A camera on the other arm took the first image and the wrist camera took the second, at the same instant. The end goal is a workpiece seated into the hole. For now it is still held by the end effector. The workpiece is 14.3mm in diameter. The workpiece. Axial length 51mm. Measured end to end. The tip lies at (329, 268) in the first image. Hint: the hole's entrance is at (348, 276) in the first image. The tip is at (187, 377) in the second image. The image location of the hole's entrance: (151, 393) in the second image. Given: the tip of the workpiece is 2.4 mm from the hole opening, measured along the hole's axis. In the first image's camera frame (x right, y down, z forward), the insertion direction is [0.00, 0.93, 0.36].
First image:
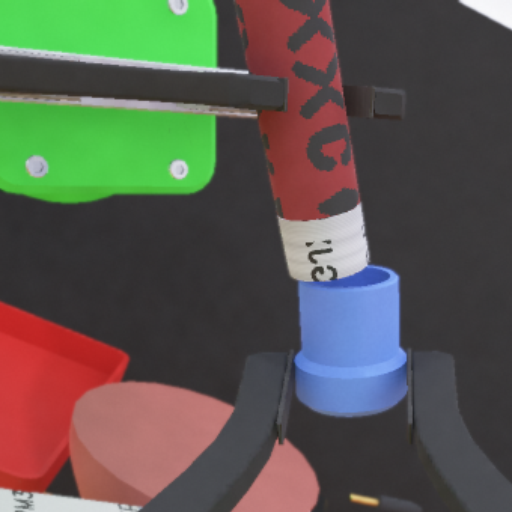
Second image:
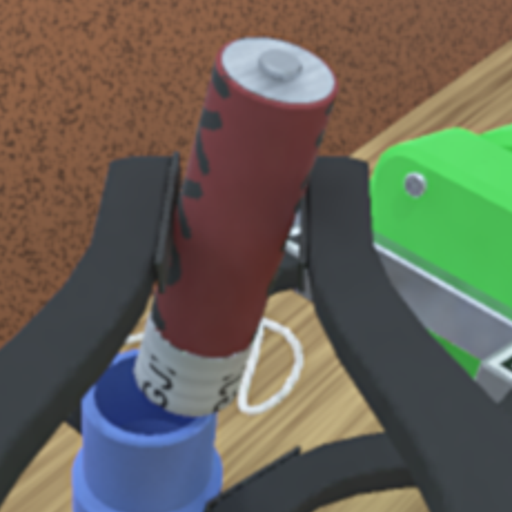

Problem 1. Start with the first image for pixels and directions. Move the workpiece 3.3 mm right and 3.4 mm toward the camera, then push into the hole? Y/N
No. That move goes the wrong way. Tilt the workpiece's tail end 7.6° right and 5.3° away from the camera, pivoting on its tip. Move the workpiece 3.3 mm right and 3.4 mm away from the camera. Then push it straight in.
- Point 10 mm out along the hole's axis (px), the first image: (347, 221)
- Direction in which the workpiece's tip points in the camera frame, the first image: [0.13, 0.88, 0.45]
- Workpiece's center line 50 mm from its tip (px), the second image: (278, 69)
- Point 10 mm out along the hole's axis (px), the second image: (153, 339)
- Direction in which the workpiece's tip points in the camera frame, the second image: [-0.28, 0.79, 0.55]
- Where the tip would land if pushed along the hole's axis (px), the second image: (186, 390)
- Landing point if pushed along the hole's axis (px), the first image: (330, 281)
